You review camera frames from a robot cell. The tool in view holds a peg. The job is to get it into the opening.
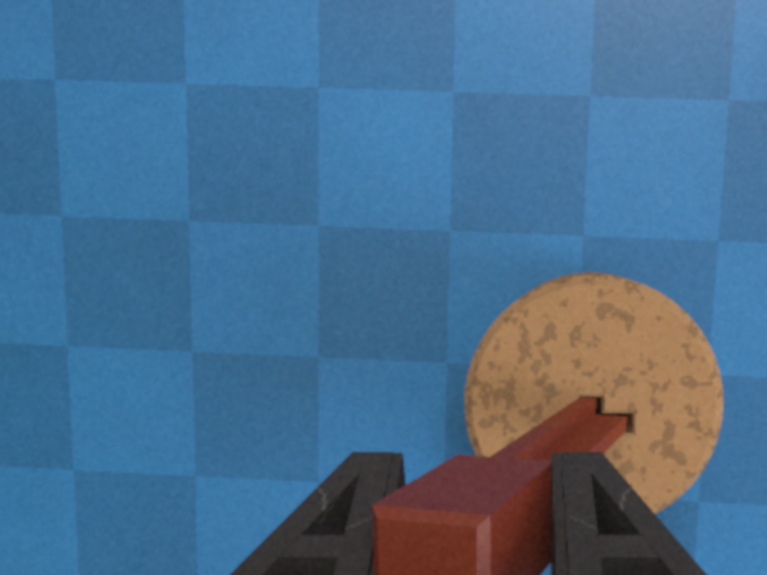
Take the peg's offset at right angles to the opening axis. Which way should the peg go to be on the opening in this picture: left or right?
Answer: right
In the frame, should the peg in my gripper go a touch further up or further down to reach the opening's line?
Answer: down
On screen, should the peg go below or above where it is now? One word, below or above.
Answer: below
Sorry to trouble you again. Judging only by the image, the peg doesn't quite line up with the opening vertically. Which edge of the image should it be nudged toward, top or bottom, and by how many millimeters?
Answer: Bottom, 0.7 mm
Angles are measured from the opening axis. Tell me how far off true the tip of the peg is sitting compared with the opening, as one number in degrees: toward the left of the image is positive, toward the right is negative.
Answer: -13.8°
